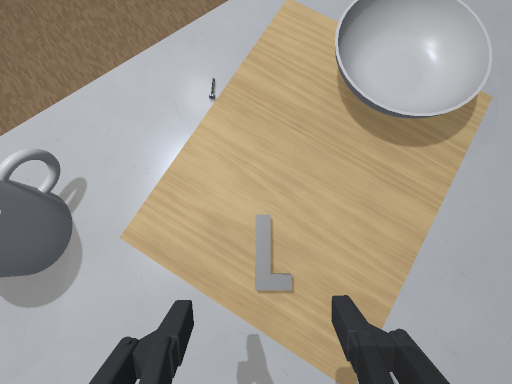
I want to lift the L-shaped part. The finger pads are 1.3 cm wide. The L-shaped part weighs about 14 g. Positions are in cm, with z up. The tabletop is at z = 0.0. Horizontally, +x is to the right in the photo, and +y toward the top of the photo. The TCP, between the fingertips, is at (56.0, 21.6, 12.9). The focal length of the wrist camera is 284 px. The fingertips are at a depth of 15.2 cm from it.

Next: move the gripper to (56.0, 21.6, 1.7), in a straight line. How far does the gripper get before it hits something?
All the way

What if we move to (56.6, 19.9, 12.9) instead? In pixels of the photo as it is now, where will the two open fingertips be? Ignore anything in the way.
(202, 347) and (344, 343)

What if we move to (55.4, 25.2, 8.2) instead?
(201, 246) and (303, 243)

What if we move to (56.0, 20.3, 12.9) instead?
(192, 338) and (332, 334)

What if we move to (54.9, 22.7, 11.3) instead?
(181, 288) and (304, 285)

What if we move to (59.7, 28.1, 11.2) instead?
(260, 200) and (375, 196)

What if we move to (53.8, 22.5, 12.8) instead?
(153, 295) and (288, 291)

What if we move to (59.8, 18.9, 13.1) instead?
(263, 371) and (410, 367)
